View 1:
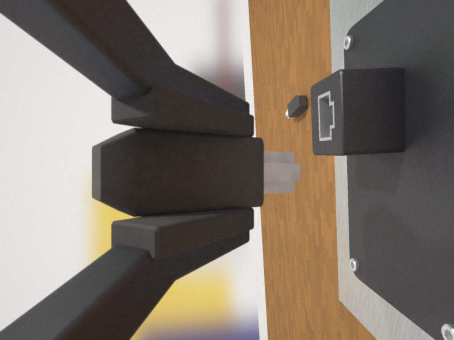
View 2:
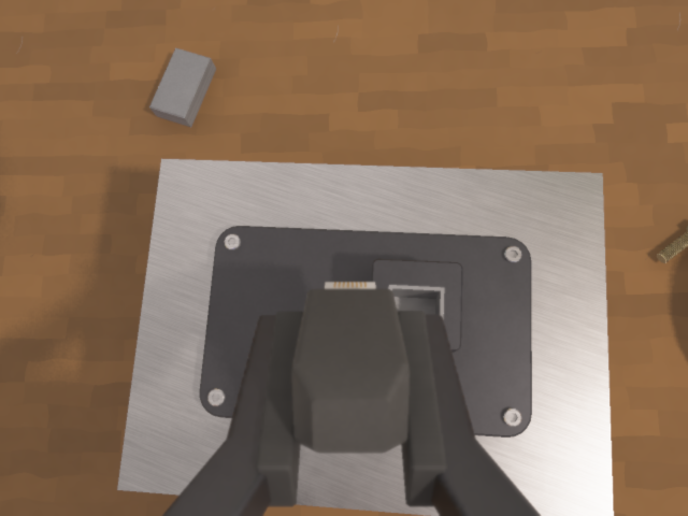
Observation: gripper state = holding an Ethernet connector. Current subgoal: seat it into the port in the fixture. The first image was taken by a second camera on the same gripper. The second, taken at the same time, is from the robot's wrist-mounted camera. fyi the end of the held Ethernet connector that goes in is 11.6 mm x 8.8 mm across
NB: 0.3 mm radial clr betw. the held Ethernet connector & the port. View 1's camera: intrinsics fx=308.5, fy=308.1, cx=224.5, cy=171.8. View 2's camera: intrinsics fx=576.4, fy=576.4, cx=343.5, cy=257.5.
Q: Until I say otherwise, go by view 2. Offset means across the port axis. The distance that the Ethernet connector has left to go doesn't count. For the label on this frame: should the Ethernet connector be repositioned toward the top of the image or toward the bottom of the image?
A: Bottom

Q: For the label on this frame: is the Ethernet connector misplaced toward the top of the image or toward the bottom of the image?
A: Top

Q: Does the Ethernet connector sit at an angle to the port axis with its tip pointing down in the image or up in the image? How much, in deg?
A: Up, 29°

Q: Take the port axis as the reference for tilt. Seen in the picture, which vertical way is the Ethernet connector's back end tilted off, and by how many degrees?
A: Down, 29°

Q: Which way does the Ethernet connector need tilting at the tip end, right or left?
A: Right

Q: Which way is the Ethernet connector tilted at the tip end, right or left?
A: Left

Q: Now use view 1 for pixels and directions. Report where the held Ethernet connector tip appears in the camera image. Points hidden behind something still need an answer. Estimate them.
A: [287, 172]

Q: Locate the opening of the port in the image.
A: [324, 117]

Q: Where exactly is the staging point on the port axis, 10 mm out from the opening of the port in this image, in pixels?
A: [292, 118]

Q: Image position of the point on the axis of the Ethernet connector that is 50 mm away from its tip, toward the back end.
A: [117, 172]

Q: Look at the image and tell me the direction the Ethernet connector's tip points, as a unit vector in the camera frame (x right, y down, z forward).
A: [0.83, 0.00, 0.55]

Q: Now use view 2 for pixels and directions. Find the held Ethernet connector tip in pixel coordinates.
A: [350, 294]

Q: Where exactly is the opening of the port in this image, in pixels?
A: [415, 303]

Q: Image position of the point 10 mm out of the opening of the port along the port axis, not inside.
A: [418, 298]

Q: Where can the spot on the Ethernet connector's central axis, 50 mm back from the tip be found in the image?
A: [350, 410]

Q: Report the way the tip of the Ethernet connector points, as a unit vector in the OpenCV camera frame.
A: [0.01, -0.29, 0.96]

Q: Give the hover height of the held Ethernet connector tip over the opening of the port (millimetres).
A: 12 mm

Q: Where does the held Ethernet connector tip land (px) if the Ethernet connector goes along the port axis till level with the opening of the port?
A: [353, 301]

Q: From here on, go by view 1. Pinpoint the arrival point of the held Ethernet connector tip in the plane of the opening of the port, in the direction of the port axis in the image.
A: [326, 169]

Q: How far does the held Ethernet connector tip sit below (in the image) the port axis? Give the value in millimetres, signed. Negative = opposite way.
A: 16
